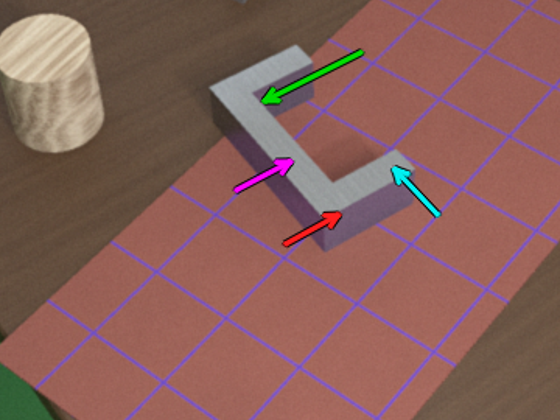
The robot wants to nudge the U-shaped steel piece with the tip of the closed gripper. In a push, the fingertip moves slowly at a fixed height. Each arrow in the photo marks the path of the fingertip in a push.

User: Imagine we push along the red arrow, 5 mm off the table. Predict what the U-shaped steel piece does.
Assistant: It slides, and turns counterclockwise by about 15° (seen from above).
